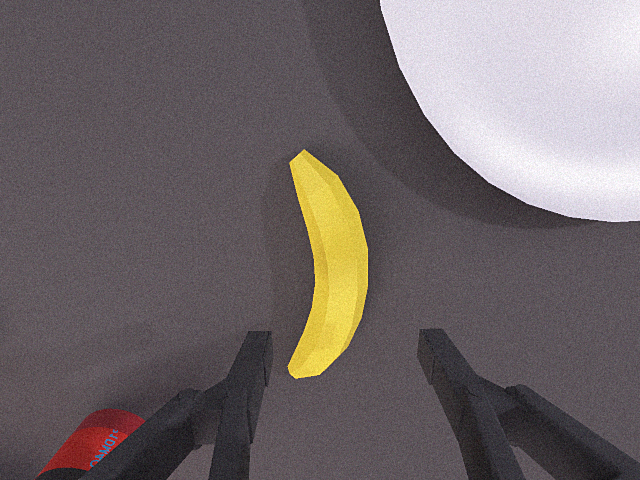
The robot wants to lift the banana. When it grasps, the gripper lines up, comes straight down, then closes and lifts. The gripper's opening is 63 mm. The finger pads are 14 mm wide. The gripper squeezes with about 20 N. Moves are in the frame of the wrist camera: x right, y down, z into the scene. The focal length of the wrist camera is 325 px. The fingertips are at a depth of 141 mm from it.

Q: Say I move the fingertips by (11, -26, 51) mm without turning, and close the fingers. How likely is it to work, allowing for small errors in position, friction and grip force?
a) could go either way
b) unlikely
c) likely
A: c

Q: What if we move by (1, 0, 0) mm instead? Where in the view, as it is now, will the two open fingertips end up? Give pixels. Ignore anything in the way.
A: (276, 344) and (421, 342)

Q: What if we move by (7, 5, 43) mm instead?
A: (297, 329) and (408, 327)

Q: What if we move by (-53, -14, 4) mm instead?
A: (155, 310) and (297, 308)
